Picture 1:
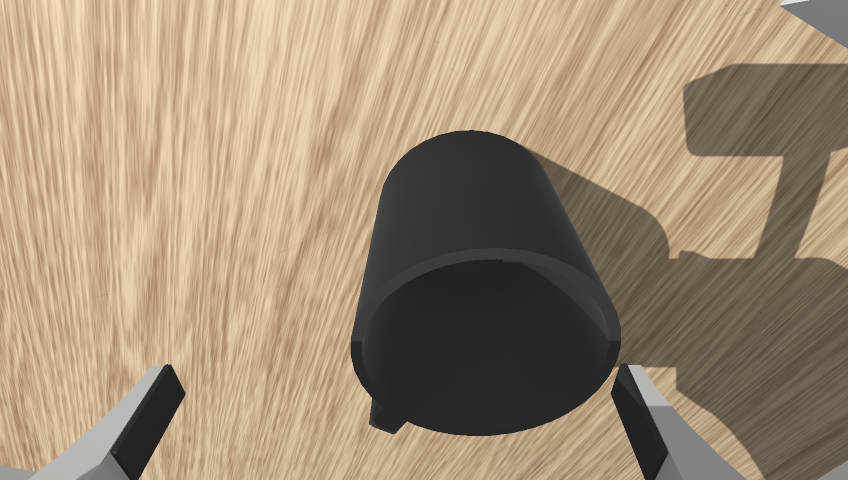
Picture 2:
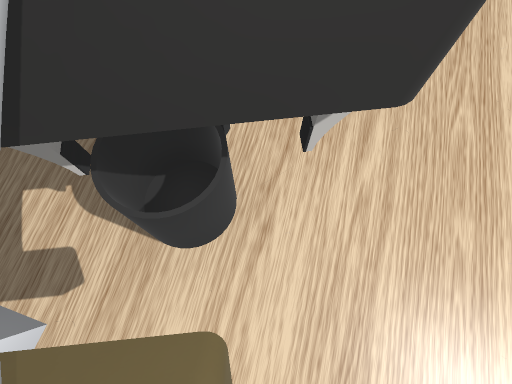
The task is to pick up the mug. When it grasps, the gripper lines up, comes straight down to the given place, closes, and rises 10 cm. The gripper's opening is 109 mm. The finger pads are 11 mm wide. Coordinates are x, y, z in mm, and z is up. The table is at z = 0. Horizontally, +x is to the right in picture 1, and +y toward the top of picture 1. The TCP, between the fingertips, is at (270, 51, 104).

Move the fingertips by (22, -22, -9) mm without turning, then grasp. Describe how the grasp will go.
The fingers miss it, and close on air.
